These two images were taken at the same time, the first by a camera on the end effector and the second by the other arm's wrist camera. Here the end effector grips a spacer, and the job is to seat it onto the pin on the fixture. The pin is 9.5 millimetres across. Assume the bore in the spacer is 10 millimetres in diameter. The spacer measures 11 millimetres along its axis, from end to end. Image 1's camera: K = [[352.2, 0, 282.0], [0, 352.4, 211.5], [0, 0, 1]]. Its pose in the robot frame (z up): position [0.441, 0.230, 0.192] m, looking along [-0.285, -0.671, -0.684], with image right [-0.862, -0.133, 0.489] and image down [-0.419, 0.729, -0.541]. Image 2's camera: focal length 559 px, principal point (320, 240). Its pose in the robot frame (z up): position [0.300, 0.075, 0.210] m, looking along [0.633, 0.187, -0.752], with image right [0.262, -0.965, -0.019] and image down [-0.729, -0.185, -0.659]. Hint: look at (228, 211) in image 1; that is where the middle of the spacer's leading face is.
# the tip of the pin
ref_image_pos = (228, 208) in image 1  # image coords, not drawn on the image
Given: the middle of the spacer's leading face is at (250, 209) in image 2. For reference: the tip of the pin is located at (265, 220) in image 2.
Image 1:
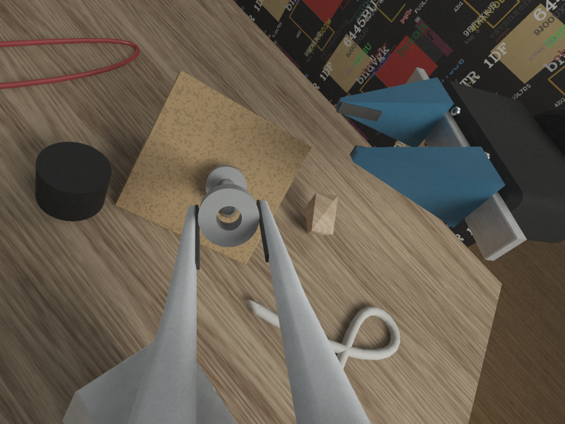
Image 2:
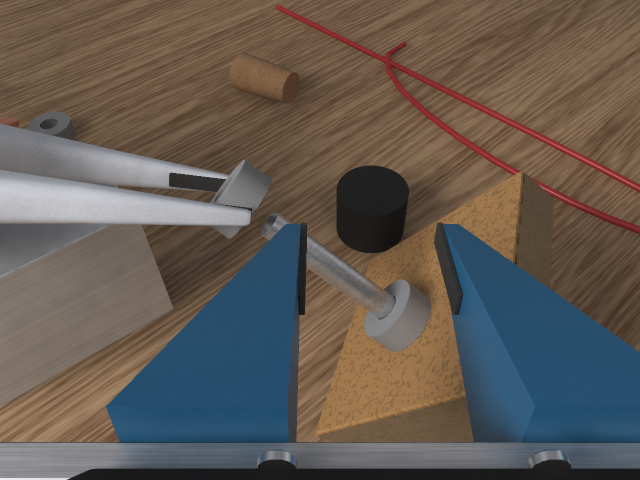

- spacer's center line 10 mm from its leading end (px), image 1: (229, 217)
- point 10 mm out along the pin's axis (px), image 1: (228, 214)
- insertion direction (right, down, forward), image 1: [-0.17, -0.24, 0.96]
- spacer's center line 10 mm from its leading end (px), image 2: (224, 191)
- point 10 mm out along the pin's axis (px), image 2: (240, 203)
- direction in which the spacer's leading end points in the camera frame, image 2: [0.78, 0.56, 0.29]
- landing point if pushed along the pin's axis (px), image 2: (265, 220)
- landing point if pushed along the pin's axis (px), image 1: (228, 208)
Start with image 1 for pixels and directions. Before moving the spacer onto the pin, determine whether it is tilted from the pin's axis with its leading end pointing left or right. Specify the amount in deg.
0.0 degrees
